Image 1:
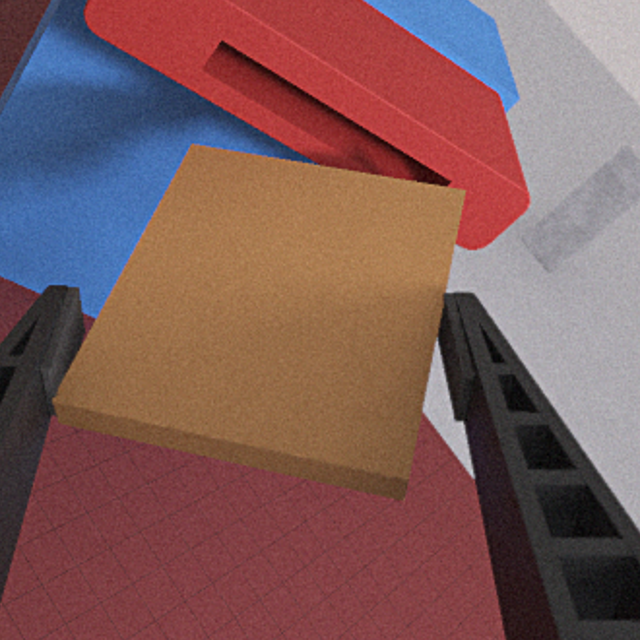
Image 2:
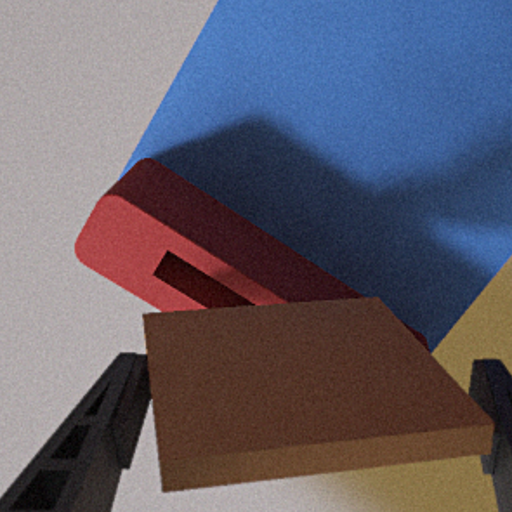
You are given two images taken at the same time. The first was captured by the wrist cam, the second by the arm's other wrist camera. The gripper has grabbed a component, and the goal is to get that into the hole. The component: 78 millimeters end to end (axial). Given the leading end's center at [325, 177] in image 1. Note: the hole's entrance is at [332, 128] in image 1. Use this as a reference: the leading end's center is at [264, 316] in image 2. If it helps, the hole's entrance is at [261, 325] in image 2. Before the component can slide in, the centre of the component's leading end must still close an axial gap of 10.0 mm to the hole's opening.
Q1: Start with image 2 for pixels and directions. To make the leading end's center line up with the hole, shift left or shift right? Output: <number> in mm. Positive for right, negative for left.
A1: 0
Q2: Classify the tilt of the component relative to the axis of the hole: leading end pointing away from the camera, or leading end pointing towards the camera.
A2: Away
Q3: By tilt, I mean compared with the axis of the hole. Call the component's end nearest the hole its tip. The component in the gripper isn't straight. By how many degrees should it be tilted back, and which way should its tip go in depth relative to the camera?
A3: 5°, tip toward the camera
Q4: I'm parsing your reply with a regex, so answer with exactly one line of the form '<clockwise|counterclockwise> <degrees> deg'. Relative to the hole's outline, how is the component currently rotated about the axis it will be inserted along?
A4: counterclockwise 33 deg
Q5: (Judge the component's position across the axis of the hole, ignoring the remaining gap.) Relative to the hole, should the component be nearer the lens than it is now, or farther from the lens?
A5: Farther
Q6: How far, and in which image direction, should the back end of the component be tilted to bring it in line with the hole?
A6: 13° to the left
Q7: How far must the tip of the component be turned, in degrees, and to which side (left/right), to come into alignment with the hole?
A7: 13 degrees, right
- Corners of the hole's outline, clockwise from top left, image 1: [221, 39], [451, 181], [428, 204], [201, 70]
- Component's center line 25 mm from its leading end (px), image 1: [298, 249]
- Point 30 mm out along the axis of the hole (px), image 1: [336, 208]
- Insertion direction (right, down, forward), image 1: [0.00, -0.72, 0.70]
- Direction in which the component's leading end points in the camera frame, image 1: [0.25, -0.72, 0.65]
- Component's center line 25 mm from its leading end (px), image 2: [281, 351]
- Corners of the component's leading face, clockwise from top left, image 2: [142, 313], [377, 296], [376, 319], [144, 337]
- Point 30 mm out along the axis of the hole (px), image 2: [251, 371]
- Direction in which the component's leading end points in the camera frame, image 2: [-0.25, -0.42, 0.87]
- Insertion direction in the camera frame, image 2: [0.00, -0.46, 0.89]
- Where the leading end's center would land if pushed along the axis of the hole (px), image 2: [266, 303]
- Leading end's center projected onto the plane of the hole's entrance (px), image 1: [324, 152]
